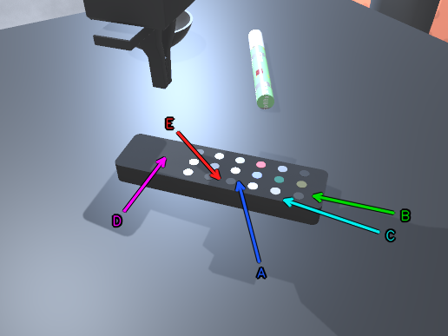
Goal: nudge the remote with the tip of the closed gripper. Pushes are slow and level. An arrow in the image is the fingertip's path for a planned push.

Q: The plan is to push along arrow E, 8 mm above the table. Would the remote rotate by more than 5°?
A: Yes
